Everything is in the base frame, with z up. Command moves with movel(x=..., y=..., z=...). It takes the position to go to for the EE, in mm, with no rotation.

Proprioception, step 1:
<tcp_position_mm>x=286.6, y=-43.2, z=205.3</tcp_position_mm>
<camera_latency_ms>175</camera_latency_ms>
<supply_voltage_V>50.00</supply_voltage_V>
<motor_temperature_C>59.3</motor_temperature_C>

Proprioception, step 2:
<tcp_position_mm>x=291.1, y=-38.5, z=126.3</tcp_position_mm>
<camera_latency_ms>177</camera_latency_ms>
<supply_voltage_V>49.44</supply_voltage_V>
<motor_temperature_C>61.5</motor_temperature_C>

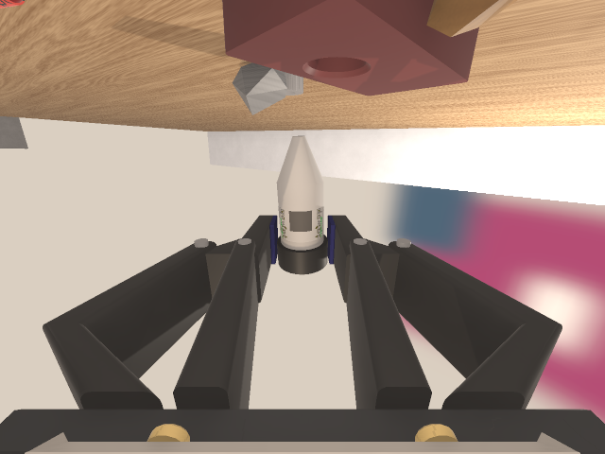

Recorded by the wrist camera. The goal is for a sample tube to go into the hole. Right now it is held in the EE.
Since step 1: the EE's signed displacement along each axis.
x=4.5, y=4.7, z=-79.0
